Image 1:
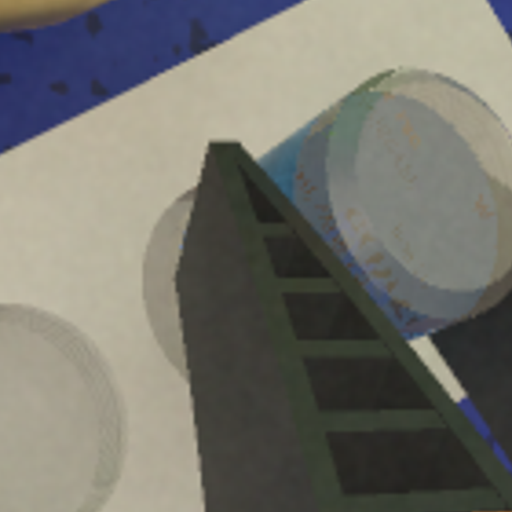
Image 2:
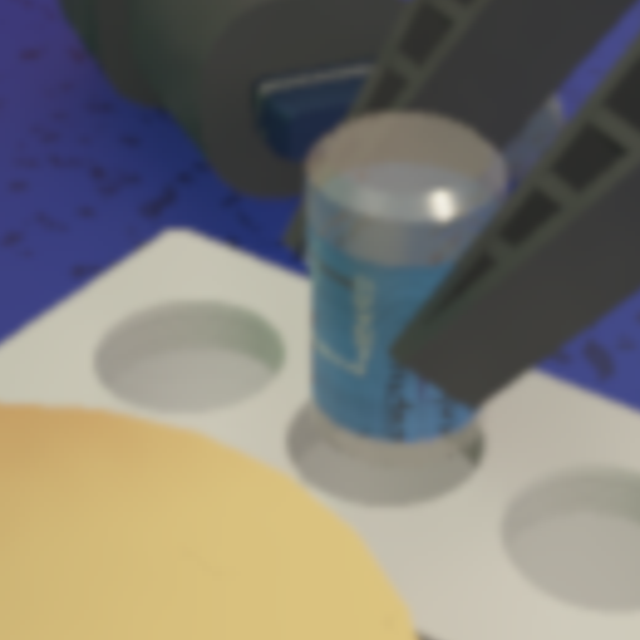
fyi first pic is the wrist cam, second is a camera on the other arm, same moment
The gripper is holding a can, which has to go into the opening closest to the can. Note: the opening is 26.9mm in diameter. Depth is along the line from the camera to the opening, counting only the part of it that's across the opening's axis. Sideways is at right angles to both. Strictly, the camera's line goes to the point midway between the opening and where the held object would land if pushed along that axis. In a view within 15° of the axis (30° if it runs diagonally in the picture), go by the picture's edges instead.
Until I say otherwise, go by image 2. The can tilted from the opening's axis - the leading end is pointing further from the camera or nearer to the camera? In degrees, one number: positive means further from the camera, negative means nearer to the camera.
0

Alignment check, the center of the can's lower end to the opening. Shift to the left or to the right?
left
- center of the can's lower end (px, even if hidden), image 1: (250, 289)
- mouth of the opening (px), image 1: (247, 291)
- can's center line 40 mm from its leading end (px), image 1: (443, 185)
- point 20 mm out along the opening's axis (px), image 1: (330, 247)
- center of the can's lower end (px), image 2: (398, 420)
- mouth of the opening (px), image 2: (385, 439)
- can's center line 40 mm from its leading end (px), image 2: (407, 155)
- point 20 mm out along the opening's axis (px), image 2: (389, 319)
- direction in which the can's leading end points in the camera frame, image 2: [-0.07, 0.78, 0.62]
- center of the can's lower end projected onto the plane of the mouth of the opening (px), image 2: (397, 444)
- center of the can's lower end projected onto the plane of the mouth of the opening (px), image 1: (234, 297)
